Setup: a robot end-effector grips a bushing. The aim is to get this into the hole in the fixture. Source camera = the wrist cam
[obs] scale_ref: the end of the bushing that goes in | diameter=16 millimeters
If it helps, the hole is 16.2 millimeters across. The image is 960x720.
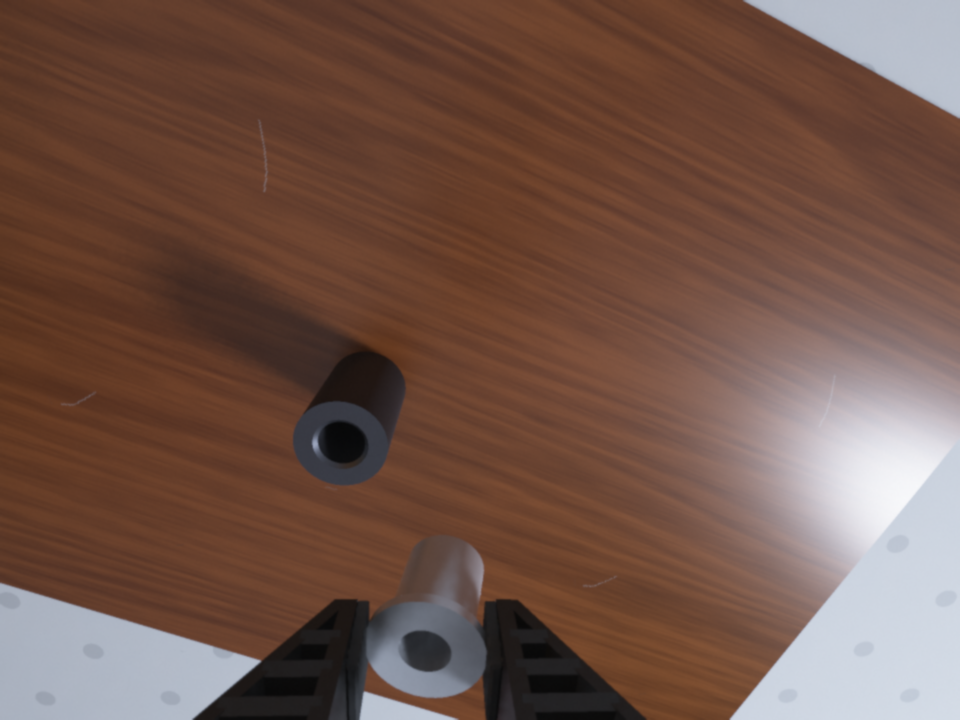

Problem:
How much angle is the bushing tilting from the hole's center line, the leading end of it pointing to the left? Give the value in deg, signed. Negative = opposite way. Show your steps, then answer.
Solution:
Leading end at (445, 567)
20 mm back along its center line: (426, 644)
If it were straight, that would be at (439, 646)
The difference has a component of 12.8 px to the left
At about 5.64 px/mm, that's 12.8 / 5.64 = 2.3 mm
Its rear end leans asin(2.3 / 20) = 7° that way, so its leading end points to the right
Final answer: -7
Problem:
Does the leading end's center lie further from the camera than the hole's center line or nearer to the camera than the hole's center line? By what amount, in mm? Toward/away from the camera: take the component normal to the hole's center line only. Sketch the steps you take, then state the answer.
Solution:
Leading end at (445, 567), hole at (340, 444)
Gap along the axis ≈ 73.4 mm
Pushed straight in, it lands at (457, 414)
Its miss has a component of 59.8 px nearer to the camera
Scale that way ≈ 2.65 px/mm
Offset = 59.8 / 2.65 = 22.6 mm
Final answer: 22.6 mm nearer
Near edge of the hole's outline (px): (345, 424)
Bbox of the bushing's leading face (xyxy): [408, 535, 483, 597]
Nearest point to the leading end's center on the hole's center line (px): (262, 610)
